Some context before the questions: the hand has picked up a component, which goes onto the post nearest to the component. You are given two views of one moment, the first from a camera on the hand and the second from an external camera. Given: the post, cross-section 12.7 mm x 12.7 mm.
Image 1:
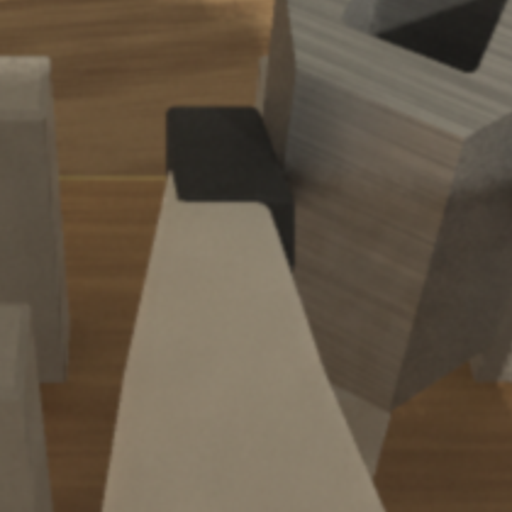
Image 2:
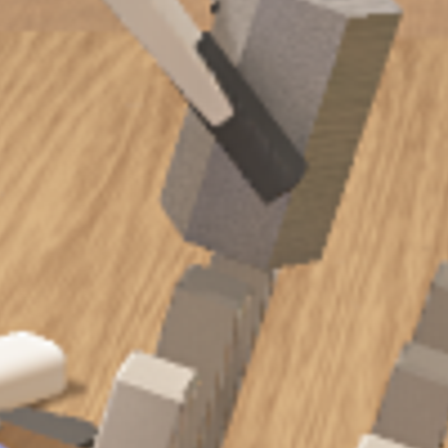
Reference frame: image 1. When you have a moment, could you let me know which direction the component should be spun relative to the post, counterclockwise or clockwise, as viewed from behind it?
Counterclockwise
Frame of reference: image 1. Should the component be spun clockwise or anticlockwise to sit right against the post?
anticlockwise
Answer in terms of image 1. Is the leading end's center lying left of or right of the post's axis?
Right
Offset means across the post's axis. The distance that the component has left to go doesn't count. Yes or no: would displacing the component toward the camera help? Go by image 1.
Yes
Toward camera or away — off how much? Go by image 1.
2 mm away from the camera.
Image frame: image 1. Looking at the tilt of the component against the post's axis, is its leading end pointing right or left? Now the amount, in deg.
0°
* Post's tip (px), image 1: x=340, y=345
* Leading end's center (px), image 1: x=365, y=285
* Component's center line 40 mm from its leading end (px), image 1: x=413, y=70
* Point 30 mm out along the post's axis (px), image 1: x=368, y=207
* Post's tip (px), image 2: x=216, y=282
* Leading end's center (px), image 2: x=239, y=232
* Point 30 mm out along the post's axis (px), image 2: x=263, y=134
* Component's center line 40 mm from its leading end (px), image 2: x=303, y=31
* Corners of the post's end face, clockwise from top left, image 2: x=194, y=262, x=249, y=282, x=238, y=301, x=182, y=281
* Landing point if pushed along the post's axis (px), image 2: x=221, y=288
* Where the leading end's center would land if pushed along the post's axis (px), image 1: x=355, y=333
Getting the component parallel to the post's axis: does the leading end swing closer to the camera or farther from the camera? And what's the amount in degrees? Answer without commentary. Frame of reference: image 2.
0°
